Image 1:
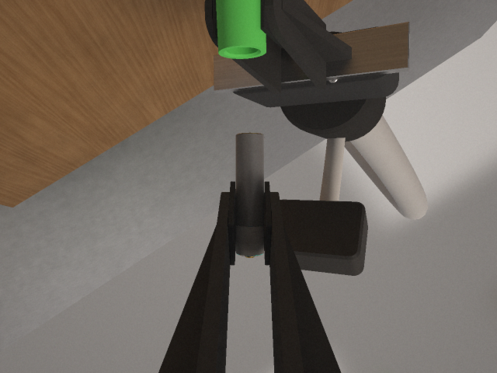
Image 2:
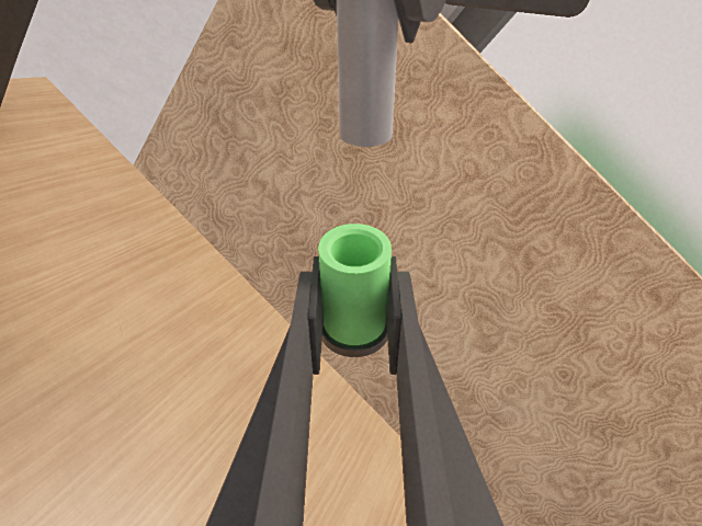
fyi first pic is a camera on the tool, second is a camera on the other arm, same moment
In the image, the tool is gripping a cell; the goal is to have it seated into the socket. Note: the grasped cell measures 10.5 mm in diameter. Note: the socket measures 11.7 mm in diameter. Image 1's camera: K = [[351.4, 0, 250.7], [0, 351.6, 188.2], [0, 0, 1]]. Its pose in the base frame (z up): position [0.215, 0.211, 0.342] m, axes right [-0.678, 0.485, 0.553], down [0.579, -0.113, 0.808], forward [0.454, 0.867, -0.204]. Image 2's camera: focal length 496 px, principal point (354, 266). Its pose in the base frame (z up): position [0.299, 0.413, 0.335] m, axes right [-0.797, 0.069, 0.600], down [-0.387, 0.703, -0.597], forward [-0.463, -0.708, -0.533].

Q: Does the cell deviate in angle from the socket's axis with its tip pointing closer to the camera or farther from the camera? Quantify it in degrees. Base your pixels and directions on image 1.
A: 5 deg farther

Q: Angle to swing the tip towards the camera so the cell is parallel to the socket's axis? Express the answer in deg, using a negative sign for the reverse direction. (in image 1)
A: +5

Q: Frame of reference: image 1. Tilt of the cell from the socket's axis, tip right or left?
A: right

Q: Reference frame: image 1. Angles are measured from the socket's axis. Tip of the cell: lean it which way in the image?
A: Left

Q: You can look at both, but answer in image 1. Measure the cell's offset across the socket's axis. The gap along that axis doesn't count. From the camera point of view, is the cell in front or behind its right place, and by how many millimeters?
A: In front, 1.3 mm

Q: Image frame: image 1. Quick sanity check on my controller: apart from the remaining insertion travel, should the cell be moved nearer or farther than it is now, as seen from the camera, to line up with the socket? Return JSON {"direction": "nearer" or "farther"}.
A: {"direction": "farther"}

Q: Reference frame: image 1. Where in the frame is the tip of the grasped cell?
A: (249, 134)

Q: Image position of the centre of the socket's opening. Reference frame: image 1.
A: (242, 52)

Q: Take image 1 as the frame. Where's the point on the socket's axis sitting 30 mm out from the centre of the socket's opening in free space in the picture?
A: (245, 136)

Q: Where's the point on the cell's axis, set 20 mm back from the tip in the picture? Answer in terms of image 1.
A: (249, 188)

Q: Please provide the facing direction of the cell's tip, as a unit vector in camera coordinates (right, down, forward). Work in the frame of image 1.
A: [0.00, -1.00, -0.03]

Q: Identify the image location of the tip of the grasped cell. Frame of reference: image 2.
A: (365, 136)

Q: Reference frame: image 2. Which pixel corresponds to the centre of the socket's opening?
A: (355, 247)

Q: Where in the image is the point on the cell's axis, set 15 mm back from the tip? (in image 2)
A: (367, 58)

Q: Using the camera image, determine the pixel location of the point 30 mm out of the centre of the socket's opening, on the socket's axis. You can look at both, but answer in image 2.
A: (355, 134)

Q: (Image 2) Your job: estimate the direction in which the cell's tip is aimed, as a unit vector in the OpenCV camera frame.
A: [0.00, 0.77, 0.64]

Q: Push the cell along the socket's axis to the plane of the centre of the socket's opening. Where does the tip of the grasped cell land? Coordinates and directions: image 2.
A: (363, 245)

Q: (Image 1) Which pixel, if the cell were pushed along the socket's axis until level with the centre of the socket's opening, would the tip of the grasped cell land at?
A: (246, 51)

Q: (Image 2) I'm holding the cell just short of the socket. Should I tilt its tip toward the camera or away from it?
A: Away from the camera.
